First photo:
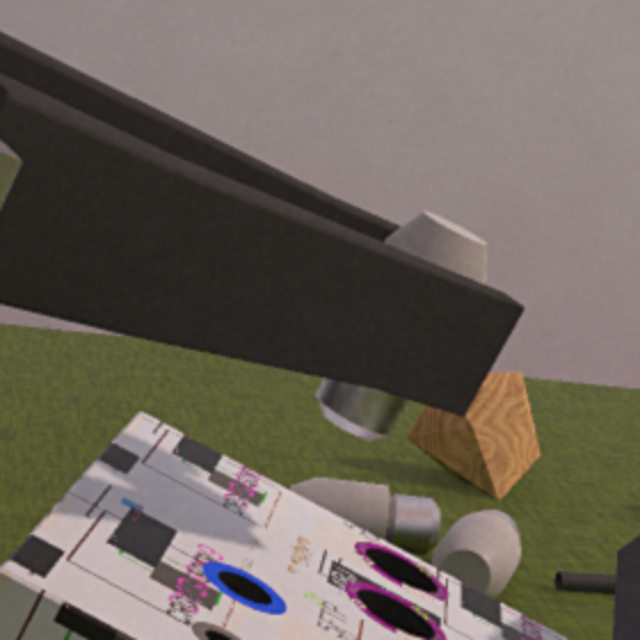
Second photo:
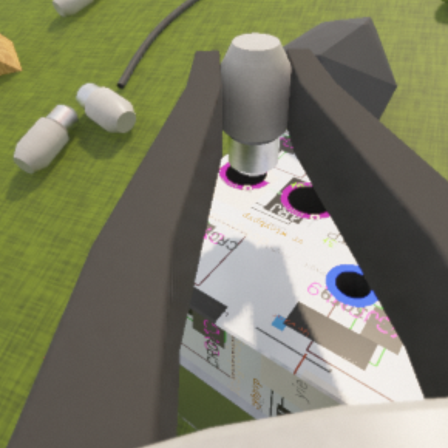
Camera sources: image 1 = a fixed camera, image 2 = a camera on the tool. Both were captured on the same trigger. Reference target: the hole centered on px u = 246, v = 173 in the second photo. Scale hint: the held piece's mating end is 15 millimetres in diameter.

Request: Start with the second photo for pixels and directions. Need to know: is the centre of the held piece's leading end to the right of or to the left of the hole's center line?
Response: Right
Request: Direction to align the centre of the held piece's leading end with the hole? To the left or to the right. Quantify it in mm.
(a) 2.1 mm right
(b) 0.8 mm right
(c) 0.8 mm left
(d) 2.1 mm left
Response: d
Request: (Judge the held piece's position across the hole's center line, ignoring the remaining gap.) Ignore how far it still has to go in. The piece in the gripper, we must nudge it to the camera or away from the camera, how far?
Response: Away from the camera, 28.1 mm.
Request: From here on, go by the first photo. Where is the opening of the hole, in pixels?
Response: (401, 570)
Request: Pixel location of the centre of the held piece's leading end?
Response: (347, 424)
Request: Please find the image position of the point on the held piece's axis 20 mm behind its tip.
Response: (401, 325)
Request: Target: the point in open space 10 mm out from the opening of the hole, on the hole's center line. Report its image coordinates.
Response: (427, 525)
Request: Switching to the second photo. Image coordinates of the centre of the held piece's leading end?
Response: (252, 164)
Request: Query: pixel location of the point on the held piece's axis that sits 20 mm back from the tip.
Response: (254, 105)
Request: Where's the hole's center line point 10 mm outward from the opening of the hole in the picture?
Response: (246, 150)
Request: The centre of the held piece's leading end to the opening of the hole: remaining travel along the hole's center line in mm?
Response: 23.7 mm
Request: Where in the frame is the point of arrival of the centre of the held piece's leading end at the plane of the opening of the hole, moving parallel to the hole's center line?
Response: (251, 225)
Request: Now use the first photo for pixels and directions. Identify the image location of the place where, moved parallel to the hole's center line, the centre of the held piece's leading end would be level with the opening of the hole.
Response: (286, 537)
